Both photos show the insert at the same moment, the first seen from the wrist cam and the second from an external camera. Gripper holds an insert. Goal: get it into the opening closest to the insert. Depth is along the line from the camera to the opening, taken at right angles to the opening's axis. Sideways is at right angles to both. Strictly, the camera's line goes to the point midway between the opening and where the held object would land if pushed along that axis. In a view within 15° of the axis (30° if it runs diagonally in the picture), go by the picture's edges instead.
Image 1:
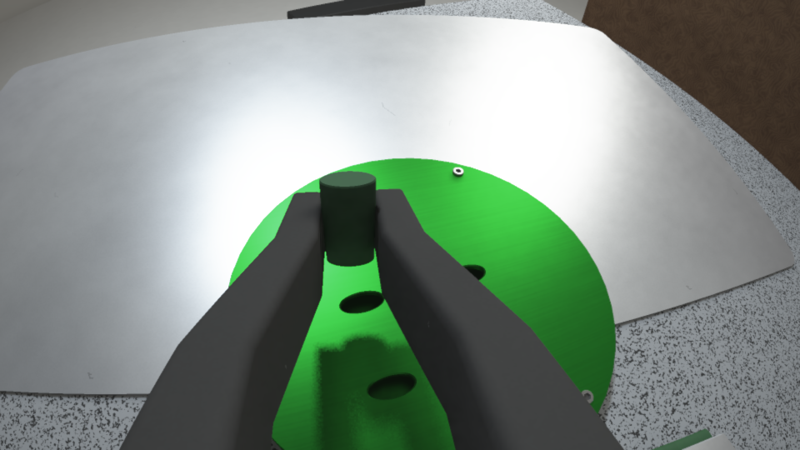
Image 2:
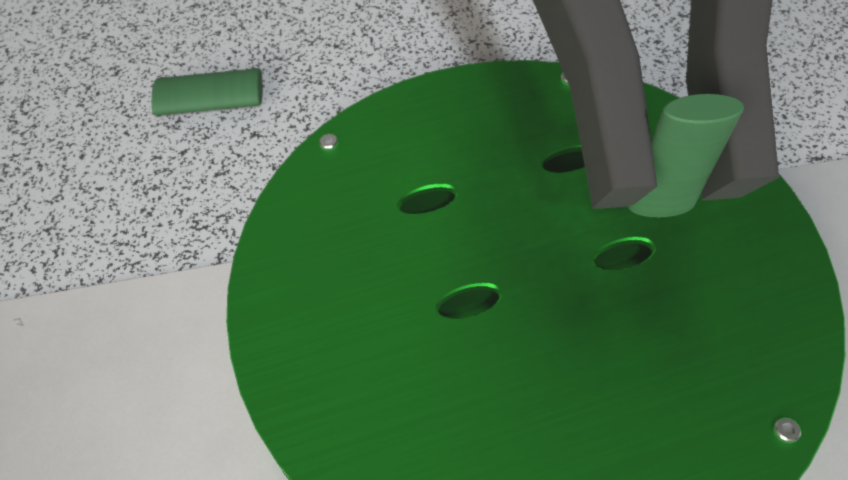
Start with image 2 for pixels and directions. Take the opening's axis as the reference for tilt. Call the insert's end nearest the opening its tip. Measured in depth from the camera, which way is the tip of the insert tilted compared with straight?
Away from the camera
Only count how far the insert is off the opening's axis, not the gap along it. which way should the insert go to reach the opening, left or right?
left
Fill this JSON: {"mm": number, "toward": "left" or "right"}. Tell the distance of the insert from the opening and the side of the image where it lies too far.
{"mm": 4.8, "toward": "right"}
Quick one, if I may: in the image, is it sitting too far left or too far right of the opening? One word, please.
right
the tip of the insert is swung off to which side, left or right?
left
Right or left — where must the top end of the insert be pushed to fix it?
It must be pushed to the left.
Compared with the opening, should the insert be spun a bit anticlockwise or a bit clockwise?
anticlockwise
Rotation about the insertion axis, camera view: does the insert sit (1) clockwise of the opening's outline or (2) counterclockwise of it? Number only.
1
